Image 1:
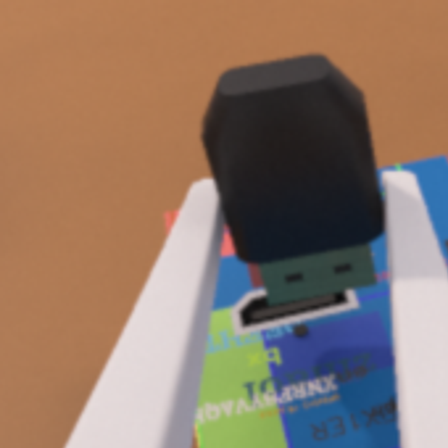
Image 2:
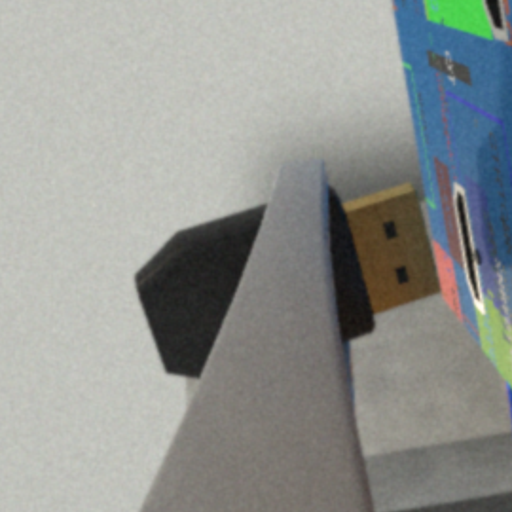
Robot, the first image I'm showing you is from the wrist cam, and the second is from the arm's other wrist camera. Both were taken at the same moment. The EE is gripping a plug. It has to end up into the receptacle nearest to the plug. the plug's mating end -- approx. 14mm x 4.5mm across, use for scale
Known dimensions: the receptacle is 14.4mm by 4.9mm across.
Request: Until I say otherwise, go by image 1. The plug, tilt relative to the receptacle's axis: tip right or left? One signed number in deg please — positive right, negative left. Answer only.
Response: +5
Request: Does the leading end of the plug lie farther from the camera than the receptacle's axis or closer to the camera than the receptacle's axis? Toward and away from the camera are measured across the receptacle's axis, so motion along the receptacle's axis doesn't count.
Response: closer
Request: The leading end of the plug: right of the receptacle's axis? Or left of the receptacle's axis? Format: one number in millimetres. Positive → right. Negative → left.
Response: +4.1
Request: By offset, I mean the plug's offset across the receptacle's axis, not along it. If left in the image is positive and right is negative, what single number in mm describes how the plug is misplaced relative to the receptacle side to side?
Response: -4.1 mm
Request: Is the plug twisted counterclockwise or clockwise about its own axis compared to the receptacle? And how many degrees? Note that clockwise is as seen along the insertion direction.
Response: clockwise, 8 degrees
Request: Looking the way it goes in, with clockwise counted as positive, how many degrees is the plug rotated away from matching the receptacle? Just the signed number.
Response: +8
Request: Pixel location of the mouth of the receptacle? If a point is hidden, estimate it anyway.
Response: [292, 302]
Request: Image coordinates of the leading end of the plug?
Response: [322, 283]
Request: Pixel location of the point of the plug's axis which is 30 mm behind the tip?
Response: [280, 101]
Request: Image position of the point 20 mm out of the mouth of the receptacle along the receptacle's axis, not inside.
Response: [279, 188]
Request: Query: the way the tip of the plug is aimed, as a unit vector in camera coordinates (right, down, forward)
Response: [0.11, 0.81, 0.58]
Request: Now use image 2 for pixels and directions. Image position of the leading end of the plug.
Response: [425, 234]
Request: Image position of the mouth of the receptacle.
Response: [467, 245]
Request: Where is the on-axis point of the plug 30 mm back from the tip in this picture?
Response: [183, 313]
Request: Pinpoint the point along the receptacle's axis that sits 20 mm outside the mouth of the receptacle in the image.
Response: [312, 281]
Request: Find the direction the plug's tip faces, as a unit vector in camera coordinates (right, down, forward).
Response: [0.94, -0.29, 0.17]
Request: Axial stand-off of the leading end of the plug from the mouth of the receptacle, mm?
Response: 5.7 mm
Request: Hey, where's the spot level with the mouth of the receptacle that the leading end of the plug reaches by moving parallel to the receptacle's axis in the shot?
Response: [469, 224]
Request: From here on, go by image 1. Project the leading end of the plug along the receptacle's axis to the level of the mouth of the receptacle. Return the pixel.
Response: [325, 314]
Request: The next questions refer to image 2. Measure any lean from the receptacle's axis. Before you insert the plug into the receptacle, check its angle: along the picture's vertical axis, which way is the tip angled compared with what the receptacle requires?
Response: Up
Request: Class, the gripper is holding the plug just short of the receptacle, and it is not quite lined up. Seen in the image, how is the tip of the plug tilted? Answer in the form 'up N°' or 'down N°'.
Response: up 5°
